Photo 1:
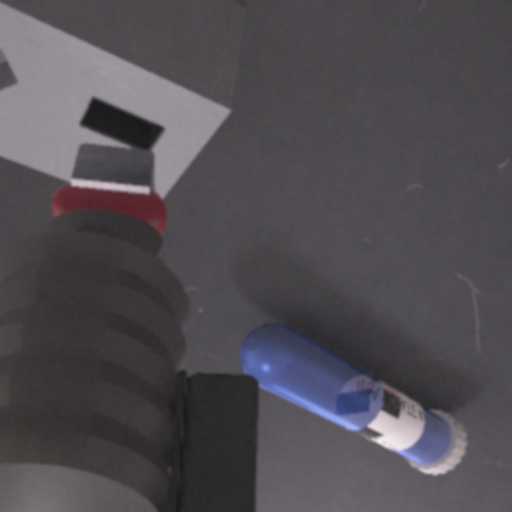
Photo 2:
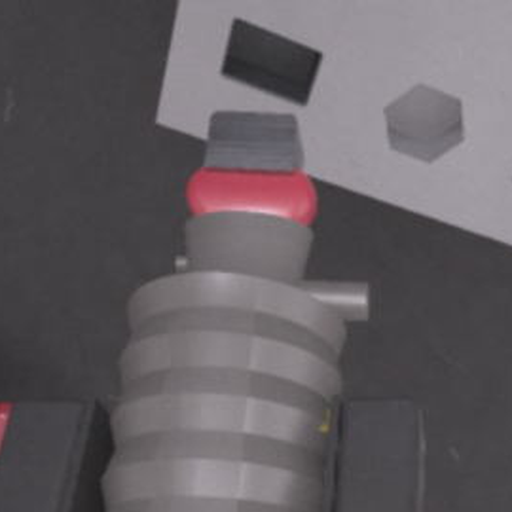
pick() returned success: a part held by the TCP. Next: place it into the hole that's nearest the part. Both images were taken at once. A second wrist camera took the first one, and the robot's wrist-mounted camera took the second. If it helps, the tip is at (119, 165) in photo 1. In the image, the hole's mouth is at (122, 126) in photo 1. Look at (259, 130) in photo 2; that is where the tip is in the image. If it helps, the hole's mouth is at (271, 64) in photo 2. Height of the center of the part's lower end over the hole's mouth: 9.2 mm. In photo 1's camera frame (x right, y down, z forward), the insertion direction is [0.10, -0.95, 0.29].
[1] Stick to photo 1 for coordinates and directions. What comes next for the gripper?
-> Tilt the part's tail end 19° farther from the camera, pivoting on its tip. Turn it 23° clockwise, as seen from its tail end. Move the part 0.7 mm left and 3.8 mm farther from the camera. Then guide it straight in.
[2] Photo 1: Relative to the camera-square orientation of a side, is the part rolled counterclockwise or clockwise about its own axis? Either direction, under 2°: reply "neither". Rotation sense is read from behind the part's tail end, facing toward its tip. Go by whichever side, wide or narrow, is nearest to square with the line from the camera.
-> Counterclockwise
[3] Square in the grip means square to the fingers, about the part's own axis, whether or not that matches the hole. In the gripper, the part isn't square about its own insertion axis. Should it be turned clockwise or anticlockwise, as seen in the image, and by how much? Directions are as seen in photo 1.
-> anticlockwise, 4°
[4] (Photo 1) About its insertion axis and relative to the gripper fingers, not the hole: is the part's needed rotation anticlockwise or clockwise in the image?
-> anticlockwise
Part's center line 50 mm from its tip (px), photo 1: (62, 458)
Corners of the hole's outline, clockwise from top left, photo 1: (94, 97), (164, 128), (147, 152), (80, 125)
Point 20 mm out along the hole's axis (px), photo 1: (99, 242)
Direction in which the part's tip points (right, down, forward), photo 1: [-0.02, -0.82, 0.57]
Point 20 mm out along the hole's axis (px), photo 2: (261, 153)
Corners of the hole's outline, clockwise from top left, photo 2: (235, 19), (321, 54), (304, 105), (222, 74)
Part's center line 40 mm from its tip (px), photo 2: (230, 429)
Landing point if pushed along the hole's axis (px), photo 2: (264, 91)
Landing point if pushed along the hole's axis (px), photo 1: (129, 112)
